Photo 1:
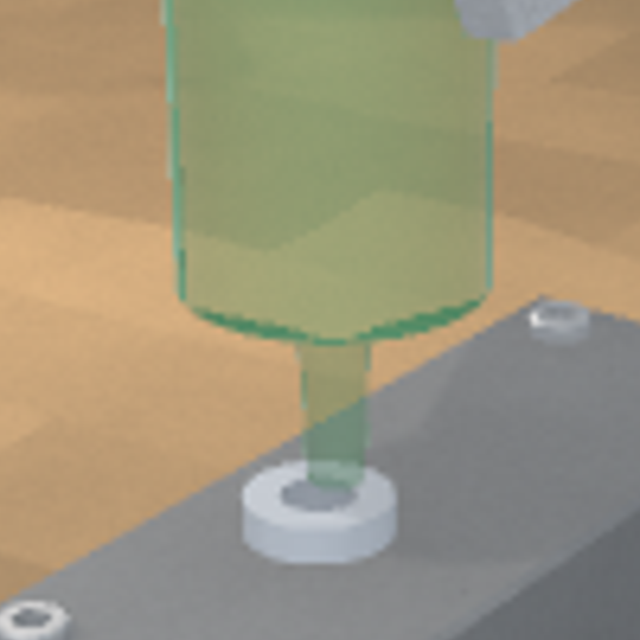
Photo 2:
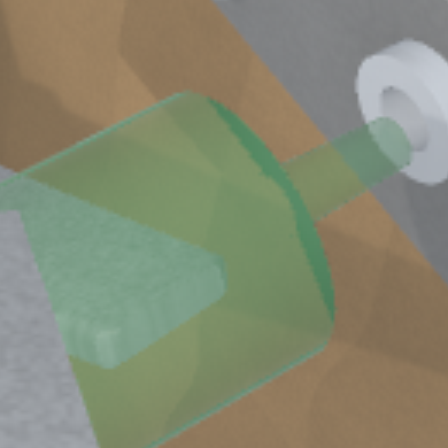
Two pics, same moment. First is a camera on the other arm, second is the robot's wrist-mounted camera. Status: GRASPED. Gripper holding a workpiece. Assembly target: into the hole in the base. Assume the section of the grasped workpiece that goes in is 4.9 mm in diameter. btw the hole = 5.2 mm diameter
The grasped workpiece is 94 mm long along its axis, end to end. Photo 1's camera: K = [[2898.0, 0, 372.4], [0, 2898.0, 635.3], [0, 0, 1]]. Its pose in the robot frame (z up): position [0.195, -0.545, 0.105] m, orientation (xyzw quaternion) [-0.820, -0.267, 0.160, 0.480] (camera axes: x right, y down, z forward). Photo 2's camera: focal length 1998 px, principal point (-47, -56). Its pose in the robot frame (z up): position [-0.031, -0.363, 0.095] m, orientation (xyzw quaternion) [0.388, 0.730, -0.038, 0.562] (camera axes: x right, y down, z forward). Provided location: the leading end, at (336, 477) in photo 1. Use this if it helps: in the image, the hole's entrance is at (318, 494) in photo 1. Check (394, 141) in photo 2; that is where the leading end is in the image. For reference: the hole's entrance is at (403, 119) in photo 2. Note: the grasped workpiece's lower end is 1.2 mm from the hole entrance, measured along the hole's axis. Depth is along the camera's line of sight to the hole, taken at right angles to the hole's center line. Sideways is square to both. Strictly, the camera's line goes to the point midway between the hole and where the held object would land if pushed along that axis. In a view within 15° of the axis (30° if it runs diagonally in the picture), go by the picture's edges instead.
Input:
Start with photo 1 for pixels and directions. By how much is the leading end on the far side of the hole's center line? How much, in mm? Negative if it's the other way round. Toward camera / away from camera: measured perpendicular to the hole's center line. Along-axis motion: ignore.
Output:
0
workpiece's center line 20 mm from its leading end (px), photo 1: (332, 193)
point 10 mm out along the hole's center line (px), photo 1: (316, 356)
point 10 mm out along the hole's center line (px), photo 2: (295, 177)
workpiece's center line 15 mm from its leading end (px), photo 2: (228, 230)
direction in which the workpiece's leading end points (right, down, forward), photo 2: [0.85, -0.38, 0.37]
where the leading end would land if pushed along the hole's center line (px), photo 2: (407, 134)
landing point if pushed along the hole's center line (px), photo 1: (336, 493)
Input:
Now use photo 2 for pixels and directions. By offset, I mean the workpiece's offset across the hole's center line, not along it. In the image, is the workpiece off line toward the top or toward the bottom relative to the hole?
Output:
Toward the bottom
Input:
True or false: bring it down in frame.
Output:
False
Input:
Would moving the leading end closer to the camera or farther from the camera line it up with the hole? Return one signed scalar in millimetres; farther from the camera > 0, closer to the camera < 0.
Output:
-1
